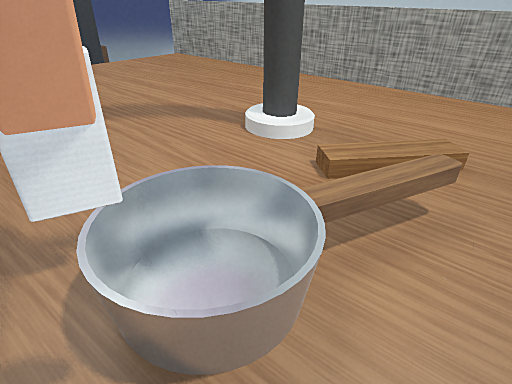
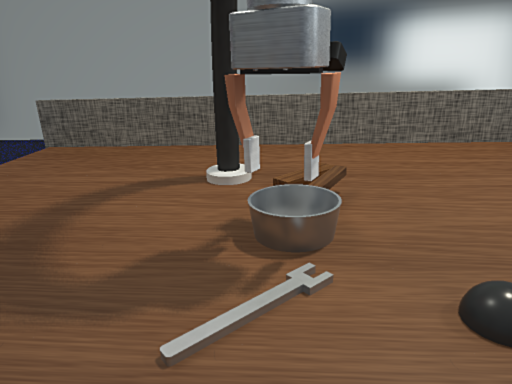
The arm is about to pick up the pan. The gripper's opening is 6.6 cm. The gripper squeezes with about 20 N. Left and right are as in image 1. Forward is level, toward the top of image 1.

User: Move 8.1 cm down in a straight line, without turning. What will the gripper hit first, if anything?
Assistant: The pan
